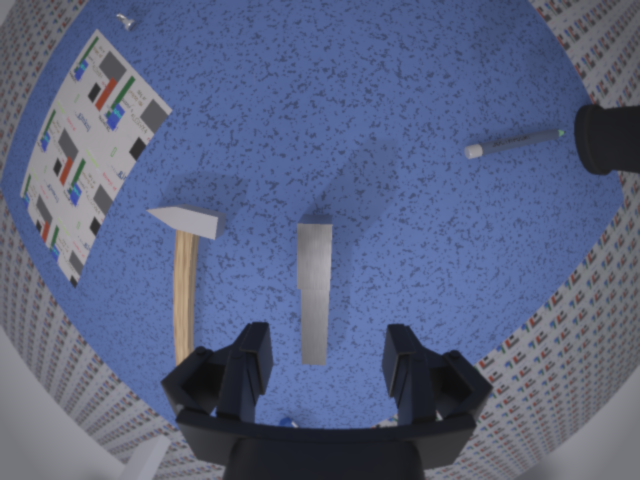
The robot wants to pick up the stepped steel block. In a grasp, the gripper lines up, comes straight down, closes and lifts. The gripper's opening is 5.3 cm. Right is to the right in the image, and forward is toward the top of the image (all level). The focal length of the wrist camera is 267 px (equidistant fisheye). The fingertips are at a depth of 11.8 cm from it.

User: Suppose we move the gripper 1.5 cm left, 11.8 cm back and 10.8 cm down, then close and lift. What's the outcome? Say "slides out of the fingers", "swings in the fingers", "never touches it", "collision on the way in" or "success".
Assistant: never touches it
